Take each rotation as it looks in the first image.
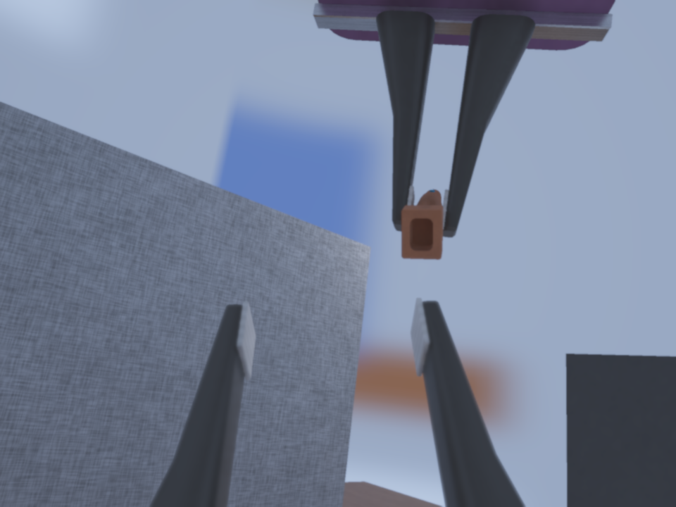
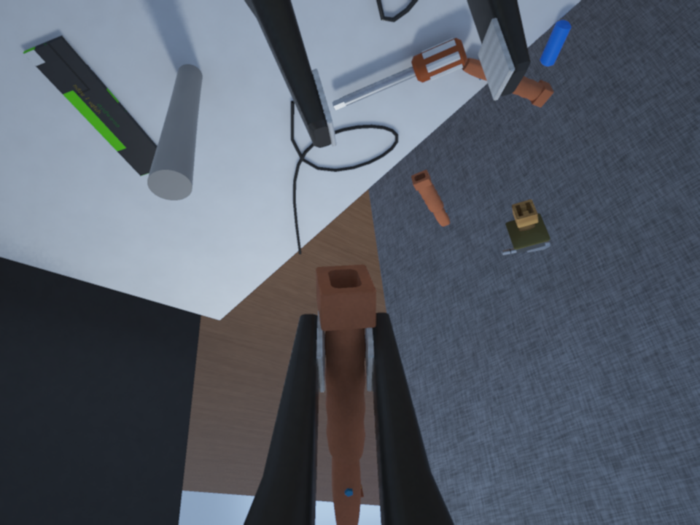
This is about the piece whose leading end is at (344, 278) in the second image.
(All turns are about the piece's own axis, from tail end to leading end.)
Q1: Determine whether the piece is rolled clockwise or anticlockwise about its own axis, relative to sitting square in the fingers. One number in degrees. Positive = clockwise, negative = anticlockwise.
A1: -7
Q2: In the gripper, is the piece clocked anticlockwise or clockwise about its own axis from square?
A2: anticlockwise
